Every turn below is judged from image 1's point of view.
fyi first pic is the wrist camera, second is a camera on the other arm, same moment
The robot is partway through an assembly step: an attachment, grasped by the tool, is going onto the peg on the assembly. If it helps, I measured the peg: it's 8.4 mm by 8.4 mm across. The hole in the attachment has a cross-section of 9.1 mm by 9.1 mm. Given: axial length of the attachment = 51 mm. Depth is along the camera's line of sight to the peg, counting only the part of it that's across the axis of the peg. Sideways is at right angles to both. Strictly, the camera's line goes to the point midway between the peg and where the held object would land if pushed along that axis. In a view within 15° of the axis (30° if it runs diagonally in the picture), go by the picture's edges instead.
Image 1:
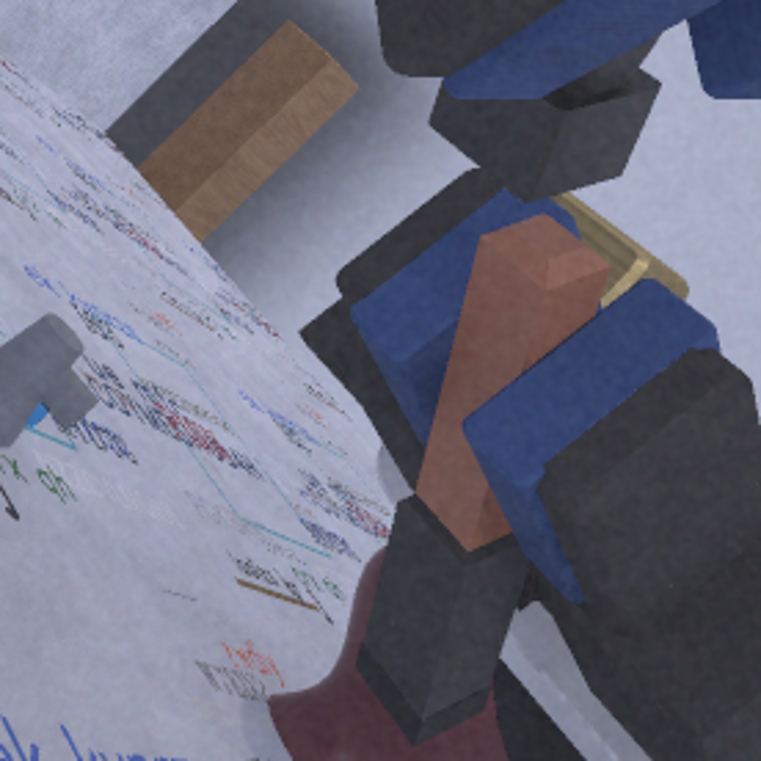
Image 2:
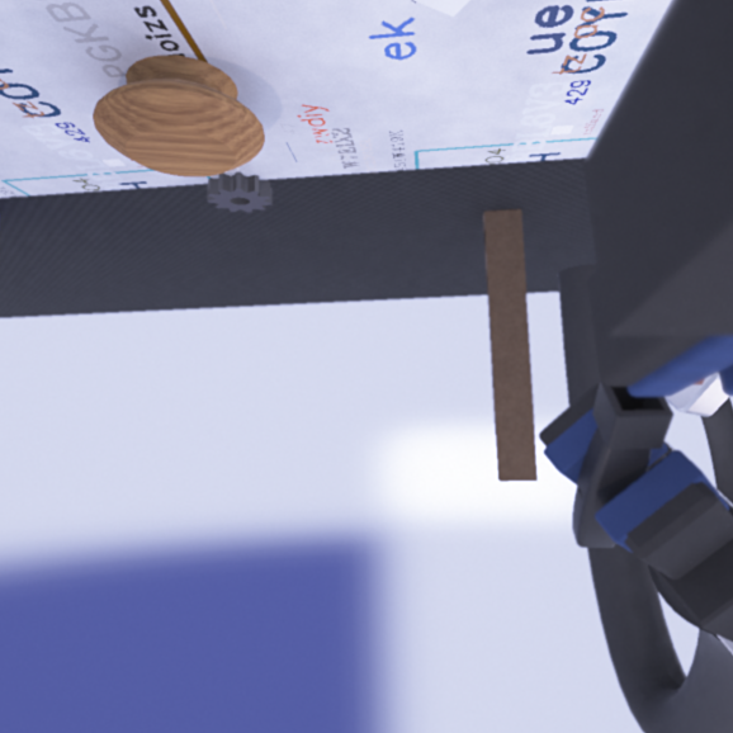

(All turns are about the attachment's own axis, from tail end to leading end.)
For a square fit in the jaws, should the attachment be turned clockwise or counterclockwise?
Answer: clockwise

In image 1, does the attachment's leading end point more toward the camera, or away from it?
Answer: away

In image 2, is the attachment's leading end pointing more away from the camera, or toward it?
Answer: toward

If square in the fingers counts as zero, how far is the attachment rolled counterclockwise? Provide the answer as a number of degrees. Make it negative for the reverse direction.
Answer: 23
